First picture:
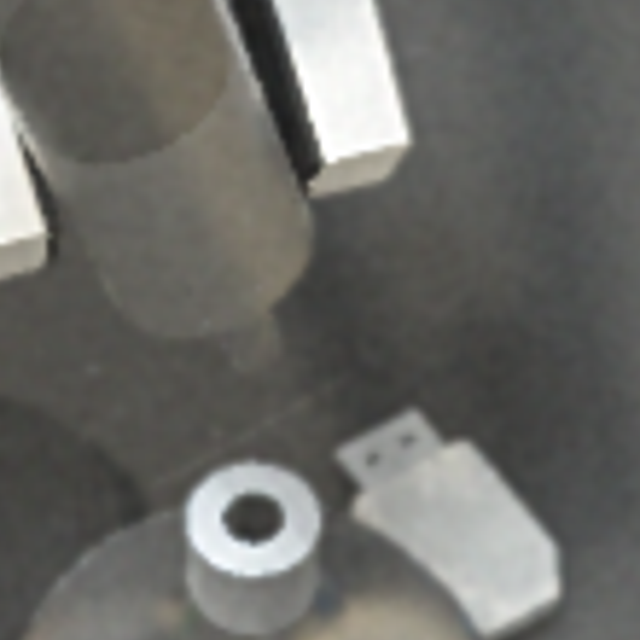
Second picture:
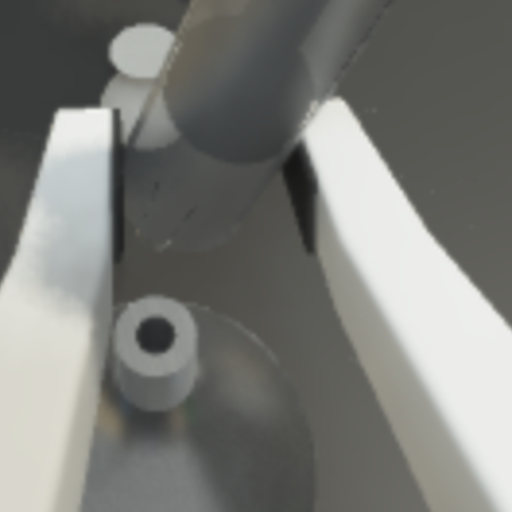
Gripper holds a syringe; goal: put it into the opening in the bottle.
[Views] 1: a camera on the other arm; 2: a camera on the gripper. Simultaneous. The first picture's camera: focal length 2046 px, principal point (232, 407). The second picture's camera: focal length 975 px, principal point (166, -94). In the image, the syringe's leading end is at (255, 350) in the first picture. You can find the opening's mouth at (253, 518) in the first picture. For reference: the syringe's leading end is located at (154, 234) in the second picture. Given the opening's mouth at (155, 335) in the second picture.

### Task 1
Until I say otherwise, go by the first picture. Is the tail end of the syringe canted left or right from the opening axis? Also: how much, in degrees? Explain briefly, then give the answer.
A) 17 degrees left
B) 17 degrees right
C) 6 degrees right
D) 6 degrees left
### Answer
Leading end at (255, 350)
30 mm back along its center line: (144, 115)
If it were straight, that would be at (257, 110)
The difference has a component of 113.6 px left
At about 13.23 px/mm, that's 113.6 / 13.23 = 8.6 mm
Its tail end leans asin(8.6 / 30) = 17° that way, so its leading end points right
Answer: A
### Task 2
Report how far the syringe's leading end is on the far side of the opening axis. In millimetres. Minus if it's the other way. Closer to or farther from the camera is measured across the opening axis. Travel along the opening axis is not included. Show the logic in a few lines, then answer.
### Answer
The first picture: leading end at (255, 350), opening at (253, 518)
The second picture: leading end at (154, 234), opening at (155, 335)
Let g be the gap along the axis, d the offset away from the first picture's camera, and s the offset to the right in the first picture
s ≈ 0.0 mm
In the first picture it looks 14.6 mm out along the axis: 0.53 g + 0.85 d = 14.6
In the second picture it looks 12.8 mm out along the axis: 0.46 g - 0.84 d + 0.27 s = 12.8
Solving: g = 27.7 mm, d = -0.1 mm
Answer: -0.1
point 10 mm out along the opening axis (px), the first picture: (254, 461)
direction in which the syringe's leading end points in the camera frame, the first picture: [0.29, 0.57, 0.77]
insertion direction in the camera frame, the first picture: [0.00, 0.58, 0.82]
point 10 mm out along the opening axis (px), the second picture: (155, 301)
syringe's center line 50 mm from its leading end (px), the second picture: (279, 15)
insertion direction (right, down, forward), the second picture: [0.00, 0.78, 0.63]
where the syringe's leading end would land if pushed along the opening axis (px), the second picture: (155, 334)
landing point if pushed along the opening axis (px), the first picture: (254, 519)
